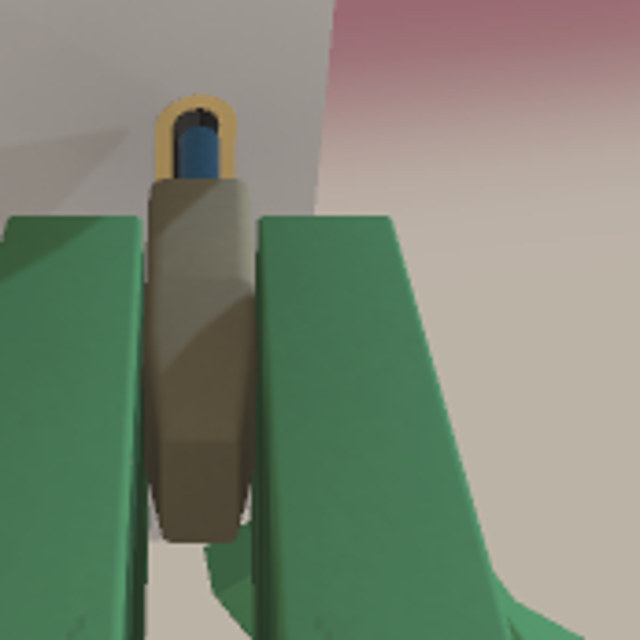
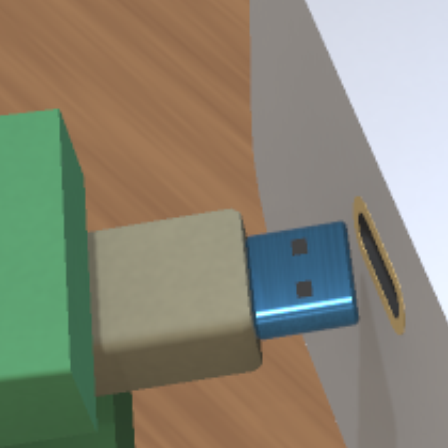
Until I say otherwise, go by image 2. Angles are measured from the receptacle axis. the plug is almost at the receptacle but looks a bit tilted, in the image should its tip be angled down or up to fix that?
its tip should be angled up.
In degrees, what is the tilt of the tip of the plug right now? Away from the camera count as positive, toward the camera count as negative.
-15°
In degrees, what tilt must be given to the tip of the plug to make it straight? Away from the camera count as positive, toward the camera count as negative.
+15°
